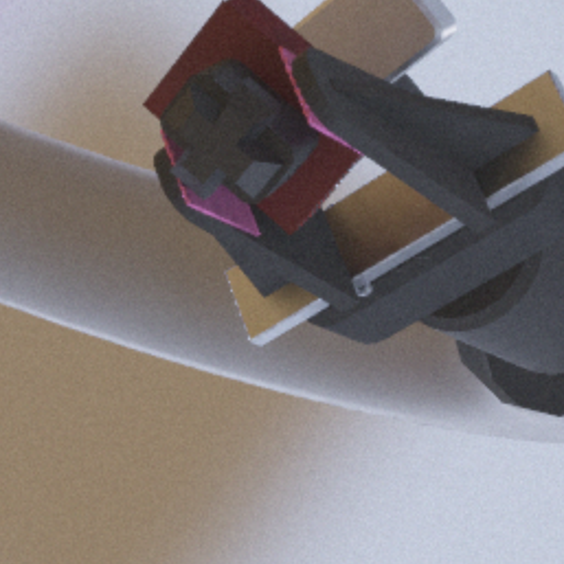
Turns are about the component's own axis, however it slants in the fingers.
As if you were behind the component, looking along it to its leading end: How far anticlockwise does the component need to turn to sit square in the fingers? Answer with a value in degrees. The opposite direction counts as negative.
16
